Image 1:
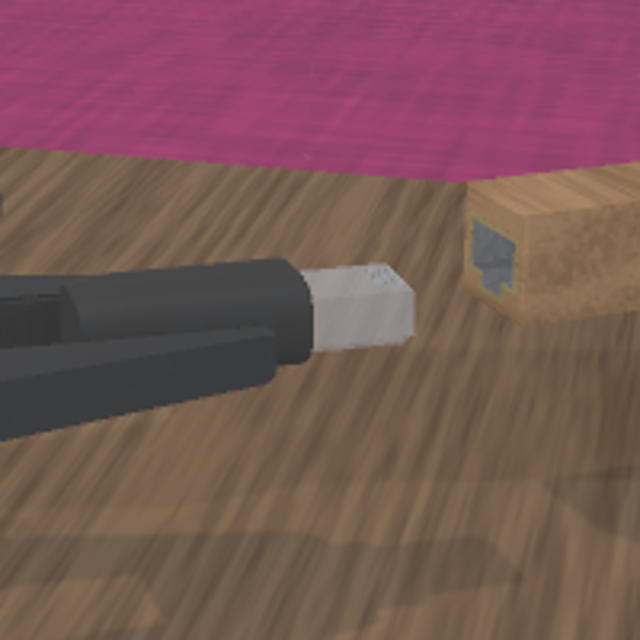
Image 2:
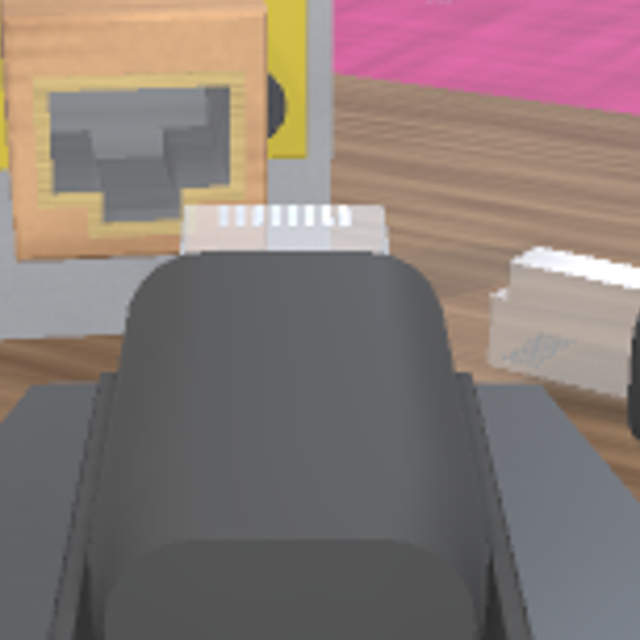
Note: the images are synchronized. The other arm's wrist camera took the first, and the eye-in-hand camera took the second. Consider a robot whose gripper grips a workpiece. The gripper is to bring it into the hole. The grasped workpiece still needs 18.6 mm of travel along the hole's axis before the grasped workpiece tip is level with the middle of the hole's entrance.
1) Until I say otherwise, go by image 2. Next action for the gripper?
Swing the workpiece's tail end 7.6° right, pivoting on its tip. Shift the workpiece 6 mm left and 4 mm to the near side. Then slide it straight in.
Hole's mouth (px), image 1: (492,253)
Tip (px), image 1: (400,299)
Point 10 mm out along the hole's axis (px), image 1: (431,261)
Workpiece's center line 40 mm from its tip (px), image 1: (115,327)
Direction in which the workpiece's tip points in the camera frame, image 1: [0.95, -0.08, 0.30]
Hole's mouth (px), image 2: (140,139)
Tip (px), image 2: (283,256)
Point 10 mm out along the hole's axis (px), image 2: (153,184)
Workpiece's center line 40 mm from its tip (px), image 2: (288,581)
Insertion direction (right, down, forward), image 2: [-0.13, -0.41, 0.90]
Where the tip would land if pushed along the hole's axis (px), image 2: (245,166)
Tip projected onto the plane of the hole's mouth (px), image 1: (516,282)
